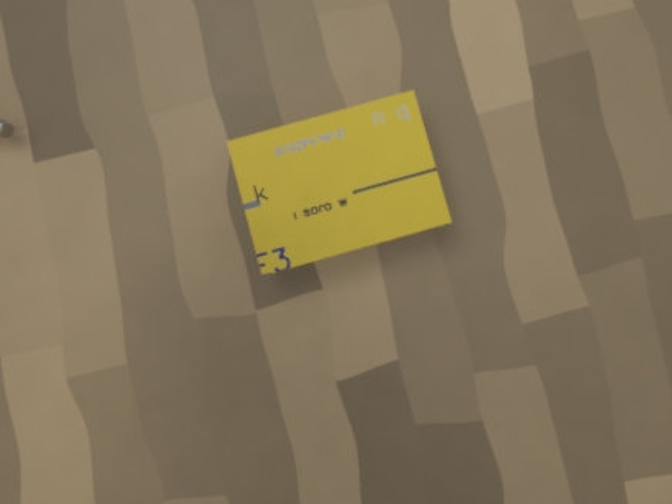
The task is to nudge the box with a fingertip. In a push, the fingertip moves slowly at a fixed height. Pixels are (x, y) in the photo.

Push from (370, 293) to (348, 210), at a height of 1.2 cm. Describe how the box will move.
It slides along with almost no turn.
